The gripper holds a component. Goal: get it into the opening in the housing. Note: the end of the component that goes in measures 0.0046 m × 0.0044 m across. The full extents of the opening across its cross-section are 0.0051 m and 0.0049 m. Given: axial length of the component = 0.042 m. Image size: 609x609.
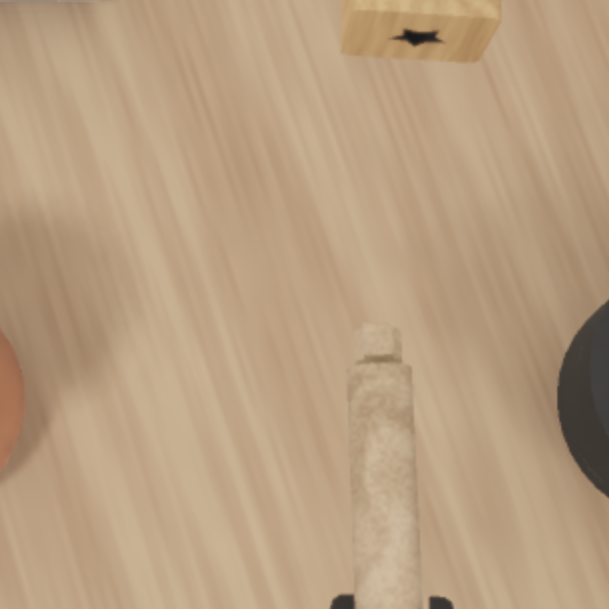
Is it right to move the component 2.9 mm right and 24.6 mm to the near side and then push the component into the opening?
Not yet. Swing the component's back end 4° left and 7° to the far side, pivoting on its tip. Twist it 7° clockwise, as seen from its back end. Then make that move, and guide it straight in.
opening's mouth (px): [418, 37]
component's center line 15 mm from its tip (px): [383, 480]
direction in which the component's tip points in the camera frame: [-0.04, -0.94, 0.33]
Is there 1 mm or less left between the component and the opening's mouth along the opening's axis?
no
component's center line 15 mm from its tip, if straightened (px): [372, 482]
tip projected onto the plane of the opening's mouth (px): [384, 113]
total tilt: 8°
